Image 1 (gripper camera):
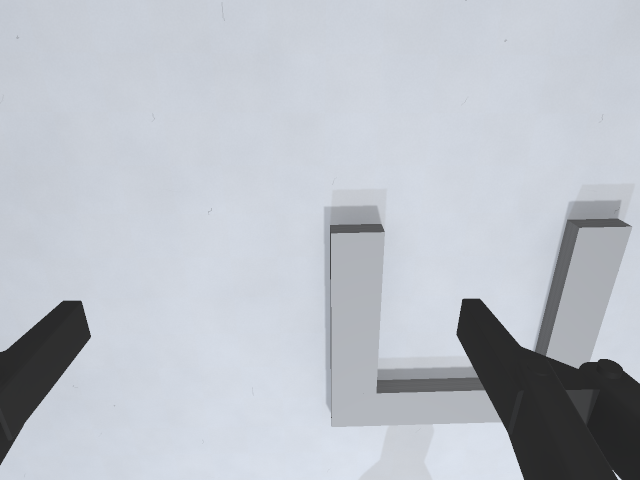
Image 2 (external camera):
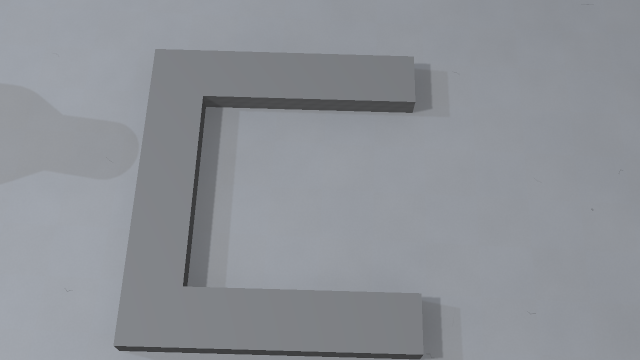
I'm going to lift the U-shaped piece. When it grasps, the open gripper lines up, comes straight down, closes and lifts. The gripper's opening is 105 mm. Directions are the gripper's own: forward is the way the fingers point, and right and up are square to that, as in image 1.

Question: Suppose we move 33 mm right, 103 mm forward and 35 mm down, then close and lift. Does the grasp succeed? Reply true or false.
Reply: true

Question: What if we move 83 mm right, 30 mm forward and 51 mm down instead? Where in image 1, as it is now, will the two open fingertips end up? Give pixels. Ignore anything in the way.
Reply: (361, 381) and (621, 378)

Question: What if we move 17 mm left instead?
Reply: (24, 319) and (399, 317)

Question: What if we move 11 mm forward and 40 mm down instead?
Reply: (127, 399) and (432, 396)

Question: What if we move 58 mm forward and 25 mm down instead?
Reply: (164, 289) and (407, 288)
